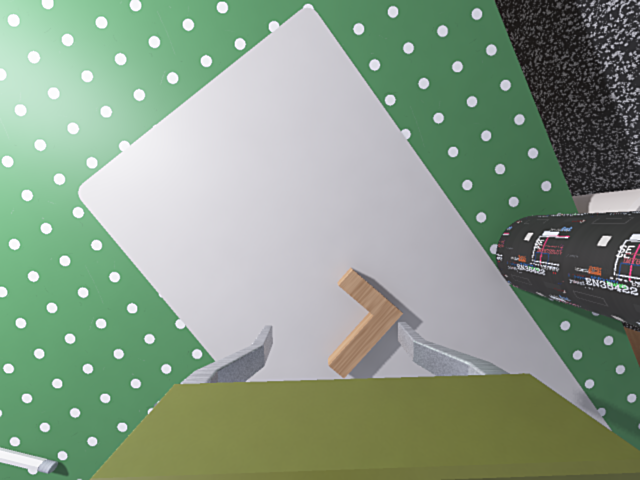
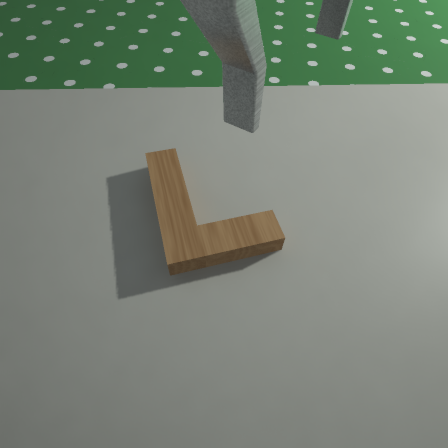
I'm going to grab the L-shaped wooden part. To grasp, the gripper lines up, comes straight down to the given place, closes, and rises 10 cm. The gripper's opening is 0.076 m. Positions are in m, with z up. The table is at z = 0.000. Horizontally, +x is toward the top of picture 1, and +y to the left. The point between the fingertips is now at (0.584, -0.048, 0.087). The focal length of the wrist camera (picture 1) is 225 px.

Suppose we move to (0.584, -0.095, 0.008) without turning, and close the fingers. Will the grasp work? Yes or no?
Yes

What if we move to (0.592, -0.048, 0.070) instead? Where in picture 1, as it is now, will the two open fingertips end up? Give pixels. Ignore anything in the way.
(277, 311) and (389, 308)

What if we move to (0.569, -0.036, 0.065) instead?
(261, 339) and (368, 336)

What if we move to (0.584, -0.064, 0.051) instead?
(302, 311) and (400, 308)

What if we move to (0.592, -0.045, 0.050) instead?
(277, 300) and (375, 298)
